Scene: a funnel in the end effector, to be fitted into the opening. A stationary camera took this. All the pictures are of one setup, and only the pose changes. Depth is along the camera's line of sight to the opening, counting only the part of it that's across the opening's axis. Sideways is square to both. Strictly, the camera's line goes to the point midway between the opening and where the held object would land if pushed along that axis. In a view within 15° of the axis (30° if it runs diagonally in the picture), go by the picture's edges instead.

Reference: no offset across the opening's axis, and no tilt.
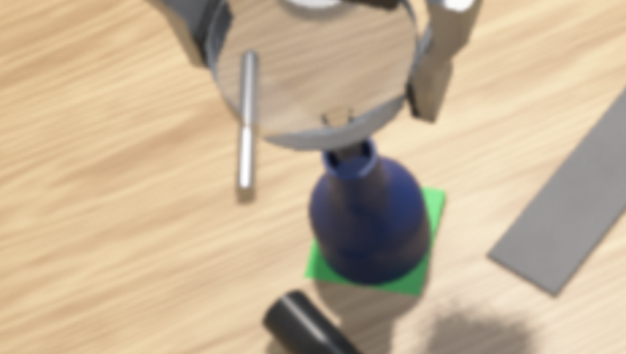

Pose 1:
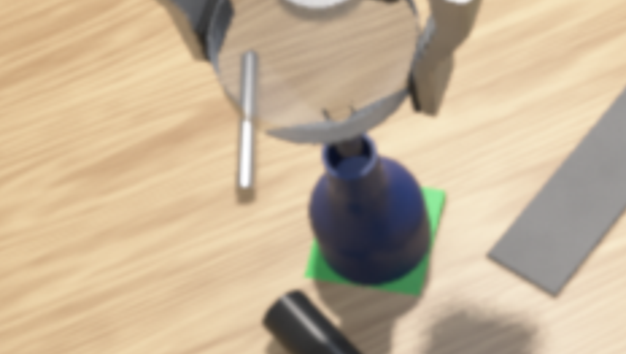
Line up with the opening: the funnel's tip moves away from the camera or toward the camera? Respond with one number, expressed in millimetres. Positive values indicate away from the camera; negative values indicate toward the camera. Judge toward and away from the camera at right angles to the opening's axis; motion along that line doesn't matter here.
-1

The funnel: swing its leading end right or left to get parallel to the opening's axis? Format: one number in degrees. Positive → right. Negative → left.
0.0

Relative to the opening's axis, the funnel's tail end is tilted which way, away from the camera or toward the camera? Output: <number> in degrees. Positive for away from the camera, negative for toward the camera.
0.0
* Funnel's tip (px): (350, 146)
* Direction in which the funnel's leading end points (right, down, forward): [-0.01, 0.36, 0.93]

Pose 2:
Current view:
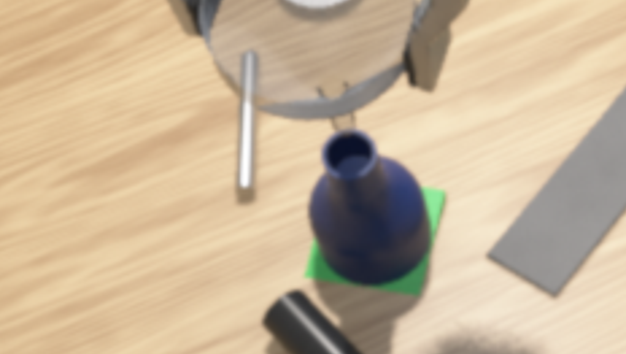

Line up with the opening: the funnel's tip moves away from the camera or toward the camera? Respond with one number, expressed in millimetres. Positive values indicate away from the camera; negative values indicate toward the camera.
-2

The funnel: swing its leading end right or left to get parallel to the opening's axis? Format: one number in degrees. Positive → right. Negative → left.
0.2

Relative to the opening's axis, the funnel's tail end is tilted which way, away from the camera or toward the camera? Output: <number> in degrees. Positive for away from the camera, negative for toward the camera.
-0.1
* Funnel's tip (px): (344, 124)
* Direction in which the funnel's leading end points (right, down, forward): [-0.01, 0.36, 0.93]

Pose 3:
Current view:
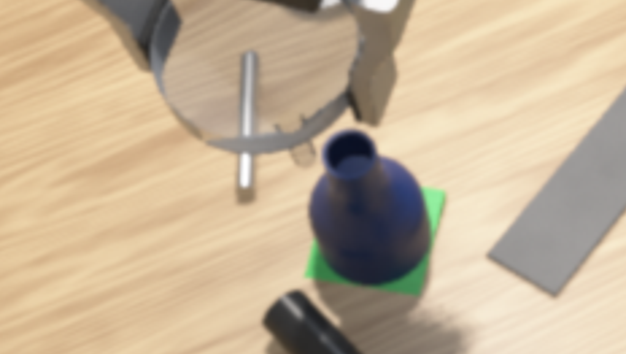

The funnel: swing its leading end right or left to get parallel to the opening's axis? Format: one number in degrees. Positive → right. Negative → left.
-1.8

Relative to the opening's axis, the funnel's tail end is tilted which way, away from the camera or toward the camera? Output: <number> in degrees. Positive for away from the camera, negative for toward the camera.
1.5
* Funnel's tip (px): (305, 157)
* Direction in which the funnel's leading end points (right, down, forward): [0.03, 0.38, 0.93]

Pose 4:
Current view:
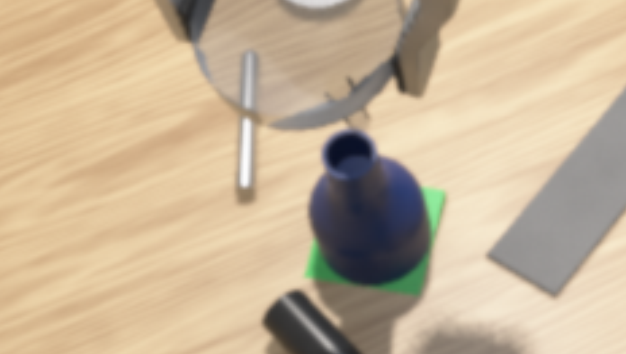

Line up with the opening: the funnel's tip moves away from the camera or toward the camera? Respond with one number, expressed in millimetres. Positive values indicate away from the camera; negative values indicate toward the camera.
-4

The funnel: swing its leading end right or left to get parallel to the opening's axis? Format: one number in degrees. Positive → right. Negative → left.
-7.1

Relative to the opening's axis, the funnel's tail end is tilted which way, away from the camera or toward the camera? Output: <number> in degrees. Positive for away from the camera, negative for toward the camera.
-1.0
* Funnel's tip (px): (359, 121)
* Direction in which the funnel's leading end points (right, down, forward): [0.10, 0.31, 0.94]

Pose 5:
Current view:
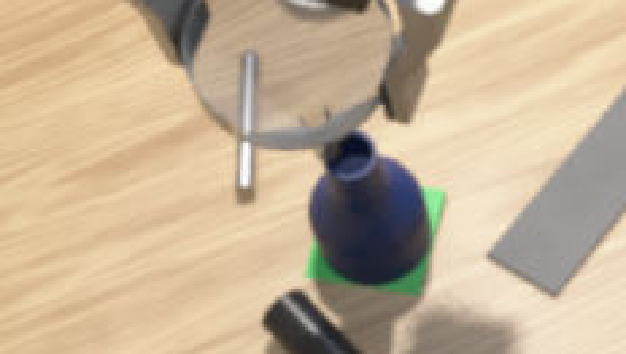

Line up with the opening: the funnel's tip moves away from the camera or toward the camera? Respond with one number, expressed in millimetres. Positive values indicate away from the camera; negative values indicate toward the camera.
-3

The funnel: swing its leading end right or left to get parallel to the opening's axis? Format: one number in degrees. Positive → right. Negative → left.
0.0

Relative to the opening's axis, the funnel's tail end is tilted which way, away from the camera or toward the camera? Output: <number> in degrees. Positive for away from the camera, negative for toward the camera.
0.0
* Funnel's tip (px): (326, 151)
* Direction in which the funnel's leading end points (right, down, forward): [-0.01, 0.36, 0.93]

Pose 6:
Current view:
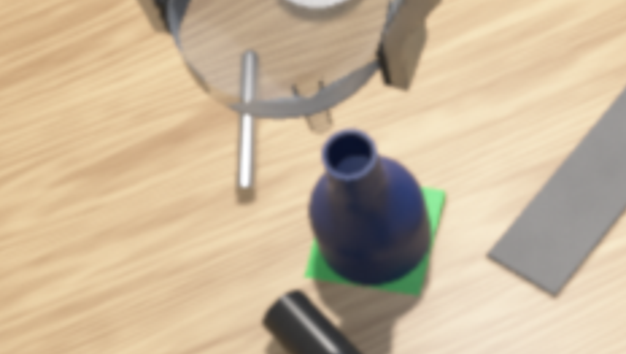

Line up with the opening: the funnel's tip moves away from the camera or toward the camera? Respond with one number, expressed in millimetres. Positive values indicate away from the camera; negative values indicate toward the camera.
3

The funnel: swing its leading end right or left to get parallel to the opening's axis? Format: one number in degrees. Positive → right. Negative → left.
0.0

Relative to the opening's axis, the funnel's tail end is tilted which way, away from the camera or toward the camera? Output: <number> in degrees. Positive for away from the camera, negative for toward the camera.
0.0
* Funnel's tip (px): (320, 123)
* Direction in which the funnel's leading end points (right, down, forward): [-0.01, 0.36, 0.93]

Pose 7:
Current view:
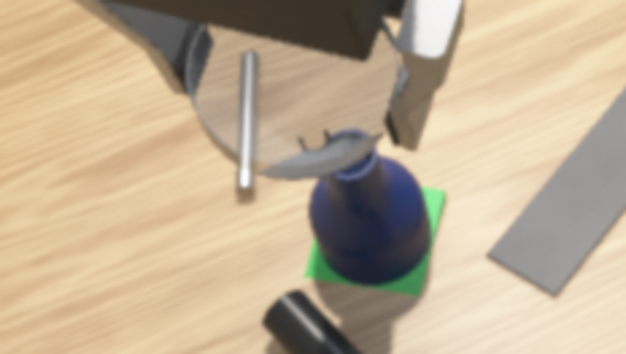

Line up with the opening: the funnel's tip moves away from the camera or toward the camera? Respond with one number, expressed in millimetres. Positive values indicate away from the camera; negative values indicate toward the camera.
3

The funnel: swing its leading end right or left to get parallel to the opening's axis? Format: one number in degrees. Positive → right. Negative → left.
1.2

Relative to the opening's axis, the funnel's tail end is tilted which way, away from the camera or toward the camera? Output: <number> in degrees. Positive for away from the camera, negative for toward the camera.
-2.5
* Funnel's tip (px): (324, 171)
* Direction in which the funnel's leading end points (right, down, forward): [-0.04, 0.33, 0.94]
